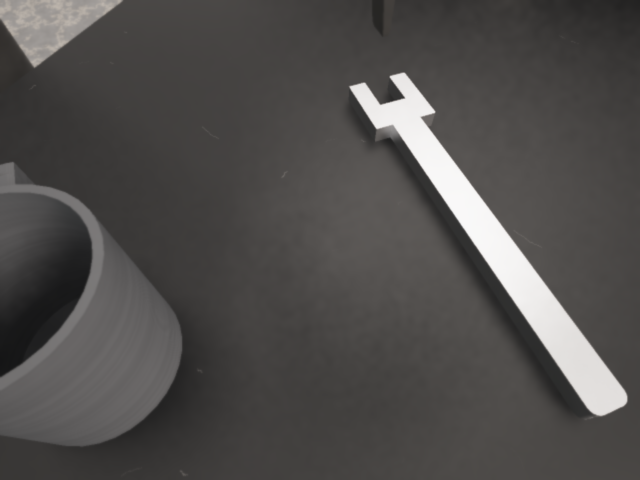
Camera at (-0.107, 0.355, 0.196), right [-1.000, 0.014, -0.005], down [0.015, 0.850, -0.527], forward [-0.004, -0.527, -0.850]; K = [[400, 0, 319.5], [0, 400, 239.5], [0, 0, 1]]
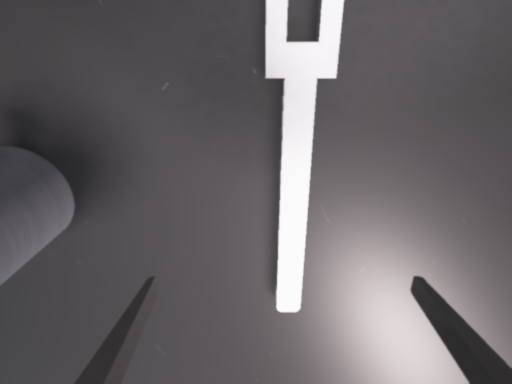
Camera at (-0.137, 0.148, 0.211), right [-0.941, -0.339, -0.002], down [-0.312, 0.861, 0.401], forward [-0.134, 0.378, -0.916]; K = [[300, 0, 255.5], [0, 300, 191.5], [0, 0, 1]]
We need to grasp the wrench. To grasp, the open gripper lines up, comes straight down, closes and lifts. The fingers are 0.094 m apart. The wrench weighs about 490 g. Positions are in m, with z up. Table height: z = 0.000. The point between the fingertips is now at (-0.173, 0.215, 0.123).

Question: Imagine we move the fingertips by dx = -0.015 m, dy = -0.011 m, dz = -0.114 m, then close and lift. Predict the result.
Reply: It's held firmly, and lifts cleanly.
